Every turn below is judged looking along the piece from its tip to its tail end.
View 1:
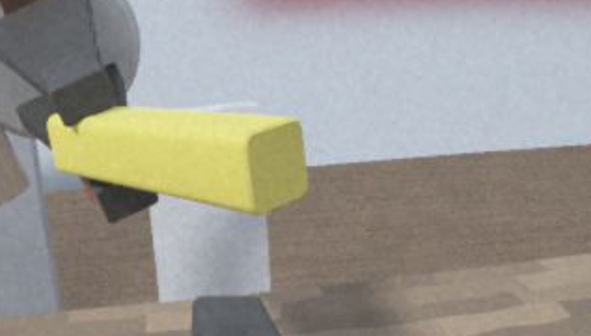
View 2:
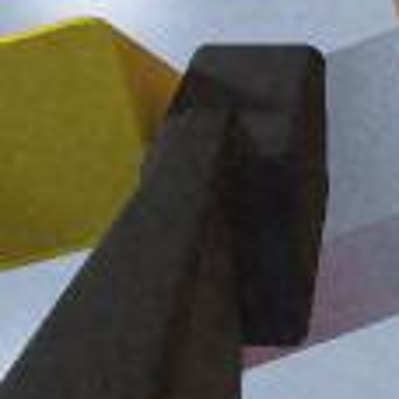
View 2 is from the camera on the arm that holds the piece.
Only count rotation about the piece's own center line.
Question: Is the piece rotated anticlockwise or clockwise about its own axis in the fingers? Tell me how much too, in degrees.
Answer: 17° clockwise

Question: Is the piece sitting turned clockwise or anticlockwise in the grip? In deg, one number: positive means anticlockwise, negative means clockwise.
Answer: -17

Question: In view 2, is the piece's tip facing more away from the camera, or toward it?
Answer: away
